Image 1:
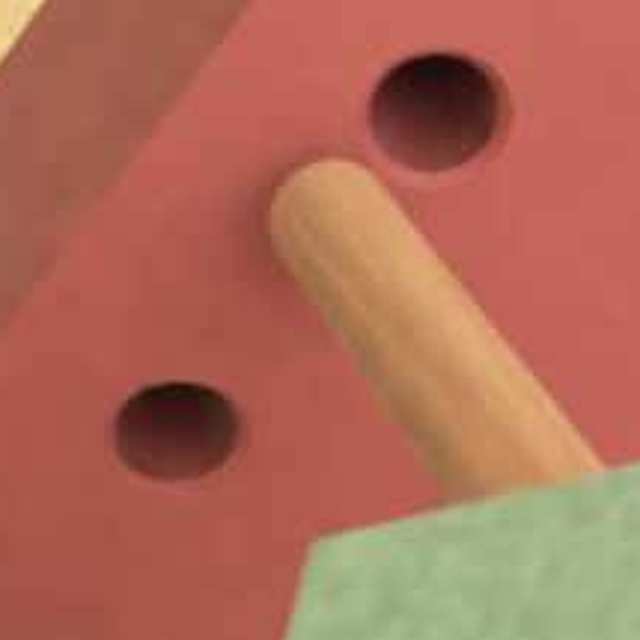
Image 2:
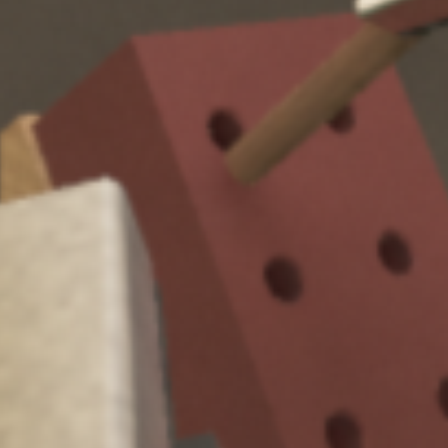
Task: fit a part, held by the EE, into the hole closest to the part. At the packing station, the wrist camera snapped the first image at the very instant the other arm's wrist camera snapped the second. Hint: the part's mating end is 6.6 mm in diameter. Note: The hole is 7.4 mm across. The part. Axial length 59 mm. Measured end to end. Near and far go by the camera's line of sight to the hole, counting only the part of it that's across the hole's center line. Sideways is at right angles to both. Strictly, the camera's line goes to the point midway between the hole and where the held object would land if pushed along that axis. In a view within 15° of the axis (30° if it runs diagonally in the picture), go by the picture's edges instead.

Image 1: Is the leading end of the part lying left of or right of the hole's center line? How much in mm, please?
7 mm left
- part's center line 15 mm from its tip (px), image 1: (422, 345)
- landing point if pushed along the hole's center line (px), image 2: (231, 174)

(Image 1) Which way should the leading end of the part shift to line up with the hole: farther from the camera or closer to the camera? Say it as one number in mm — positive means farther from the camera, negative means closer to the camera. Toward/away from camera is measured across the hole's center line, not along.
-2
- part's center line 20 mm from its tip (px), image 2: (326, 92)
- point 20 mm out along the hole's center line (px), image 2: (308, 74)
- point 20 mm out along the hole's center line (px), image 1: (510, 311)
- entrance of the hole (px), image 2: (228, 130)

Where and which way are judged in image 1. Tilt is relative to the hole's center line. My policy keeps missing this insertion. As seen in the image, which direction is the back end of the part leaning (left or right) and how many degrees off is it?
Right, 10.6 degrees

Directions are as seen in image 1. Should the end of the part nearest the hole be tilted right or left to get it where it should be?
right
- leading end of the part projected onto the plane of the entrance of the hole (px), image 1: (320, 190)
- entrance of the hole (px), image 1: (436, 119)
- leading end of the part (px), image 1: (328, 216)
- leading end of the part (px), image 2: (242, 167)
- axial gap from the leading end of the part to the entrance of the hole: 3 mm
